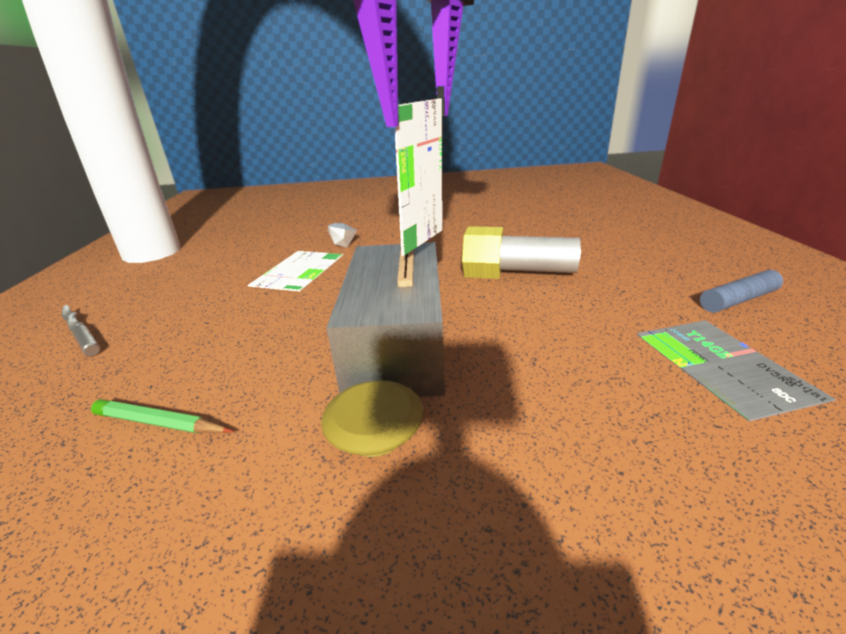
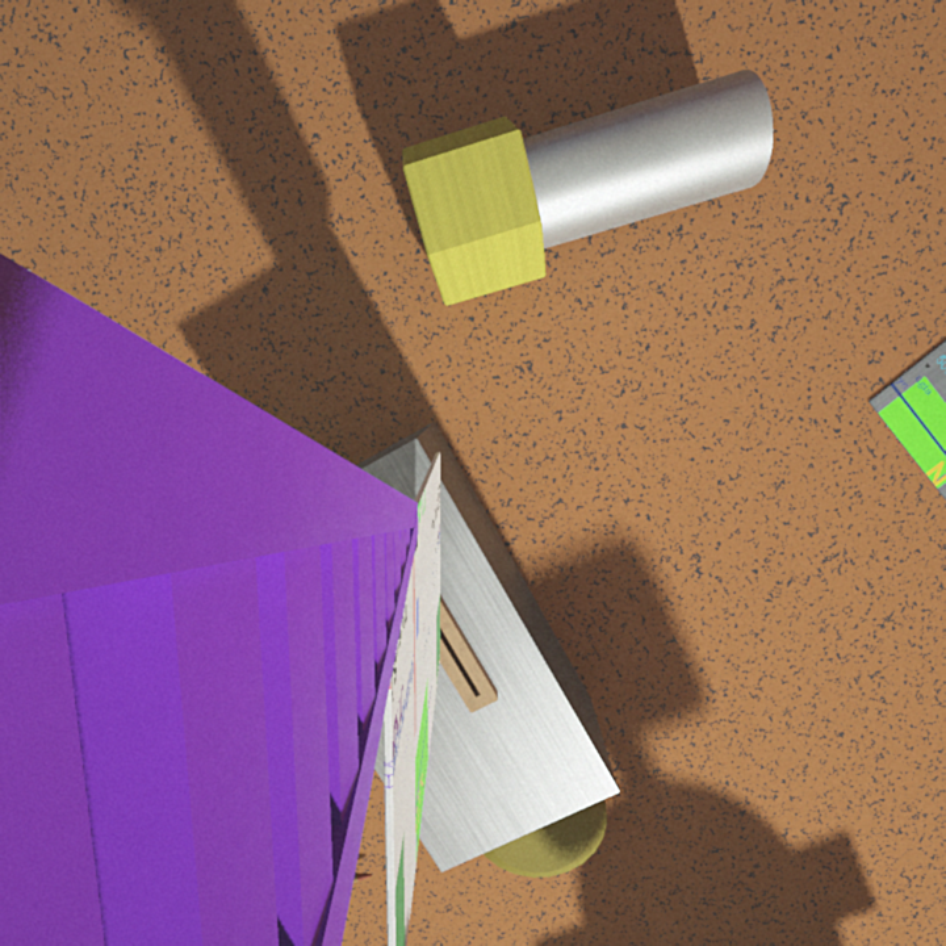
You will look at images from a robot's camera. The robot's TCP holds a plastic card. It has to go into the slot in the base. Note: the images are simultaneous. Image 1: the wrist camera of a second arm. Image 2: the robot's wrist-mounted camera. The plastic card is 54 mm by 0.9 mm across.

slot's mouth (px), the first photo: (406, 260)
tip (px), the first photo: (423, 242)
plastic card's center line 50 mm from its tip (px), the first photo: (421, 166)
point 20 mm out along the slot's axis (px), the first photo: (404, 231)
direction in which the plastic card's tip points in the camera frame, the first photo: [0.03, 0.86, 0.51]
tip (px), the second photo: (438, 557)
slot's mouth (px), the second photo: (429, 615)
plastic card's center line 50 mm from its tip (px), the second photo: (420, 654)
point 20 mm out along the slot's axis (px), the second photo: (420, 650)
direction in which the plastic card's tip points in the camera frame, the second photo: [0.00, -0.18, 0.98]
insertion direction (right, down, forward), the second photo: [0.03, -0.18, 0.98]
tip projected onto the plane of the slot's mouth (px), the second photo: (440, 549)
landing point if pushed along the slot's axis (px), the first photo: (423, 251)
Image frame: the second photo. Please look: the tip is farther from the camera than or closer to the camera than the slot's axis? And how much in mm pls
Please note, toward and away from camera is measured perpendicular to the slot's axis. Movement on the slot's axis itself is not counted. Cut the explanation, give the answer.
closer, 18.8 mm
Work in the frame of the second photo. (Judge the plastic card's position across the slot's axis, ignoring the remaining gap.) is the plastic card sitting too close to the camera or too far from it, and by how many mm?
too close to the camera, 18.8 mm
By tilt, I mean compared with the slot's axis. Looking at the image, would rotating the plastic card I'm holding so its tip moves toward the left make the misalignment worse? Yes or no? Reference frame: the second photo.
Yes
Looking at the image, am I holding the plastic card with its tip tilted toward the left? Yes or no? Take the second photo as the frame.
Yes
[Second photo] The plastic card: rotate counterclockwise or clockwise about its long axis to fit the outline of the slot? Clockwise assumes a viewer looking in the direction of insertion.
counterclockwise
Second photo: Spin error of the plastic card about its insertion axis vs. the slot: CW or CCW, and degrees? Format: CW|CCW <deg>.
CW 30
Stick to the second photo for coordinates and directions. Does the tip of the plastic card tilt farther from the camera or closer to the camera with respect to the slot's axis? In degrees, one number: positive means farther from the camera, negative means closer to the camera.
1
